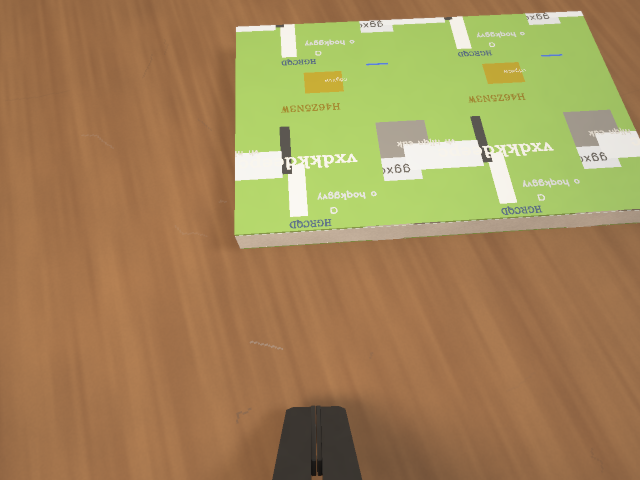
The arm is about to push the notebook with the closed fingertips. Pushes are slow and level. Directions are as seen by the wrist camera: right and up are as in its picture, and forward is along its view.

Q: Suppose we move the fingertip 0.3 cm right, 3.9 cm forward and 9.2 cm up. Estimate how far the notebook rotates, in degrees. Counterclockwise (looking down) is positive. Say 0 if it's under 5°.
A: -20

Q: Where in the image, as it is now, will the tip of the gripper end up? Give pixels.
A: (323, 141)

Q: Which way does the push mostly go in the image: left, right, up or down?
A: up
